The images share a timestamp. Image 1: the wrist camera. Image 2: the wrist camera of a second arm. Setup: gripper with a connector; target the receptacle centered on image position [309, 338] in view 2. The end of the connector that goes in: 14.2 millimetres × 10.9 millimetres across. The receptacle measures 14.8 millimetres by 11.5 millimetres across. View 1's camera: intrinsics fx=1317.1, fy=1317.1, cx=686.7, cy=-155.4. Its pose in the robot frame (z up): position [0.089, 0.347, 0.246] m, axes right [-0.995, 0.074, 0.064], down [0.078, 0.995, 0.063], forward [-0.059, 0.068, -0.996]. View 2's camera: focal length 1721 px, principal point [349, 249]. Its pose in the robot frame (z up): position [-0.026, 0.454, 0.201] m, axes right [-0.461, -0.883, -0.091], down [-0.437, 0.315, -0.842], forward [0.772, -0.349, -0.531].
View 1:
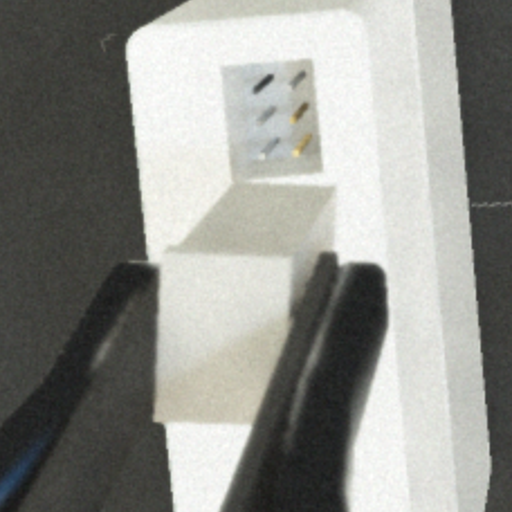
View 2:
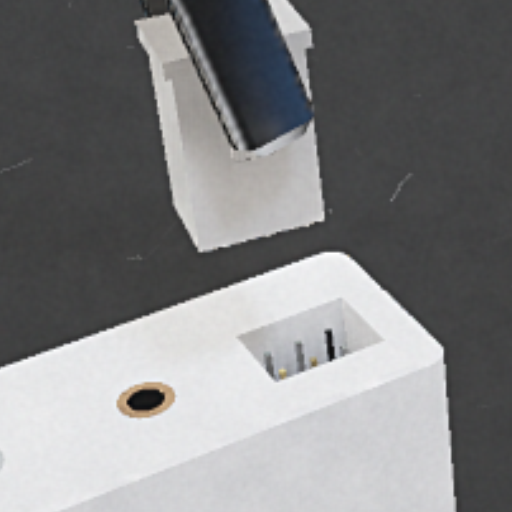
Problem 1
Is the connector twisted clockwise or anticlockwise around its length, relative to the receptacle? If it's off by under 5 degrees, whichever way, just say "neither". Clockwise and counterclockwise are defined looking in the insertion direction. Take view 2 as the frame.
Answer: Clockwise
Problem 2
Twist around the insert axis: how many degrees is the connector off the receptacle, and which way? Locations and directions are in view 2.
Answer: 8°, clockwise
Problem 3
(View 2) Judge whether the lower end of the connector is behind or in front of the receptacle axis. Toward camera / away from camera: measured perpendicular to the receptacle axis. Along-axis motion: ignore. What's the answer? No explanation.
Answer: In front
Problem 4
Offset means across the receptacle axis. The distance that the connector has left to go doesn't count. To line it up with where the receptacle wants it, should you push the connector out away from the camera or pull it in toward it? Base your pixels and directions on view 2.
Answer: Push out
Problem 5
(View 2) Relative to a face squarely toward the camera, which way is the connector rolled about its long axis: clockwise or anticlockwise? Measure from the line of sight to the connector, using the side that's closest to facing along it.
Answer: Anticlockwise
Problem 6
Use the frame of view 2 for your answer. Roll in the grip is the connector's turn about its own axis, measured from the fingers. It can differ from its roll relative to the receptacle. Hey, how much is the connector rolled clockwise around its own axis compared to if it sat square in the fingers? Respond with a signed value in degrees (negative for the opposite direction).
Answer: 3
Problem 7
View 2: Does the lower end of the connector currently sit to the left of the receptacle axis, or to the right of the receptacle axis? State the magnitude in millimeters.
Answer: 5.1 mm left
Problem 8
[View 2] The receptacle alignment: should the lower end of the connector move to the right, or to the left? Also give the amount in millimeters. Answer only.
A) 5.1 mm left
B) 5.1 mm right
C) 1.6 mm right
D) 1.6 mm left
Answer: B
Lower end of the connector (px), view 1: [283, 246]
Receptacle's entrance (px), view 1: [272, 120]
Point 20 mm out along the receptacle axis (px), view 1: [226, 169]
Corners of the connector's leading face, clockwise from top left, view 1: [235, 179], [338, 184], [331, 313], [229, 309]
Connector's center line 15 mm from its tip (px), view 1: [246, 304]
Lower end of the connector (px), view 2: [248, 214]
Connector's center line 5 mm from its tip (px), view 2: [243, 175]
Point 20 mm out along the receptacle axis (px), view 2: [291, 197]
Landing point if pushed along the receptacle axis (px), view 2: [273, 386]
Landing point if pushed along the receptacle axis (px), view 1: [329, 177]
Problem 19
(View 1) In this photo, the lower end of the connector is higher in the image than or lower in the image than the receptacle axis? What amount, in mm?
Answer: 7.5 mm lower
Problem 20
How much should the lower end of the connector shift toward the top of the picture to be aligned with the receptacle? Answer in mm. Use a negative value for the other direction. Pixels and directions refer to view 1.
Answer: 7.5
